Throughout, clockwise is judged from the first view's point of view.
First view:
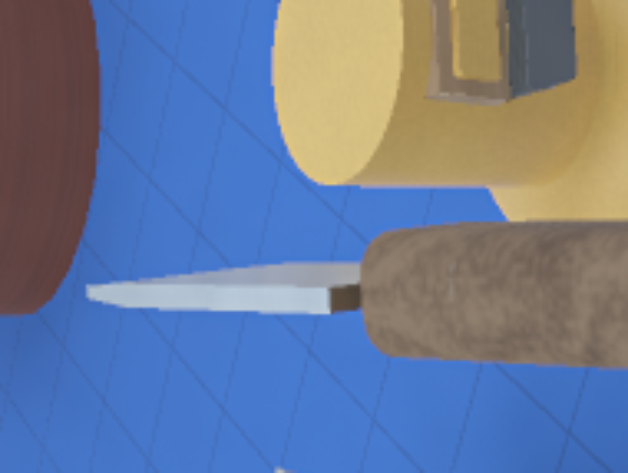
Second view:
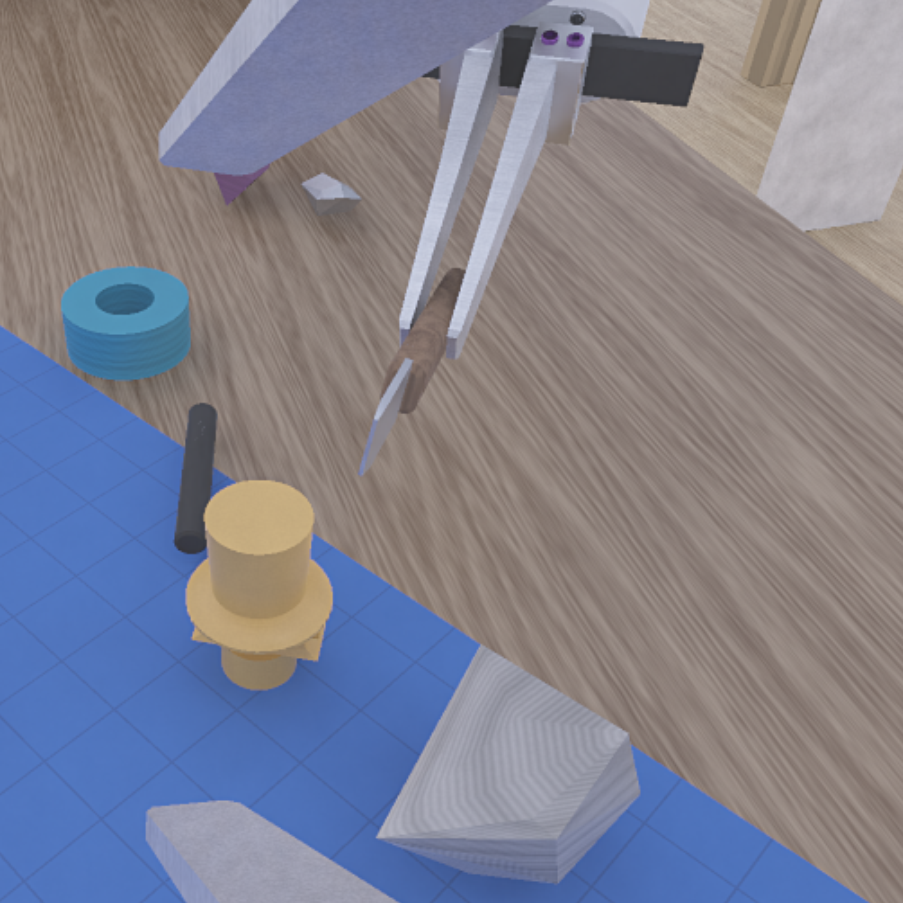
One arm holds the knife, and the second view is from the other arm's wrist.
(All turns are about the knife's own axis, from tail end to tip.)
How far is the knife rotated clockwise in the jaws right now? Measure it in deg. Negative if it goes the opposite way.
-7
